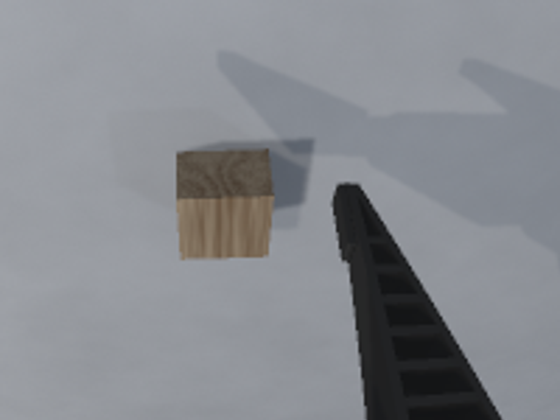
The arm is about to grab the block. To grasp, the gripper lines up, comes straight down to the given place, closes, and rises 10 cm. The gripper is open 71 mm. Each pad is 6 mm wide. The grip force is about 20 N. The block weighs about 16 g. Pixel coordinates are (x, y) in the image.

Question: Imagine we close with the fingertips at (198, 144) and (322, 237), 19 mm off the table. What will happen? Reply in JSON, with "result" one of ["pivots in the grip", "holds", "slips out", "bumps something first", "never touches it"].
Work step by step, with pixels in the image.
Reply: Way in: clear.
The fingers overlap it by 3 mm from their tips.
They meet a corner or a slope.
That's too steep for friction to hold.
Answer: {"result": "slips out"}
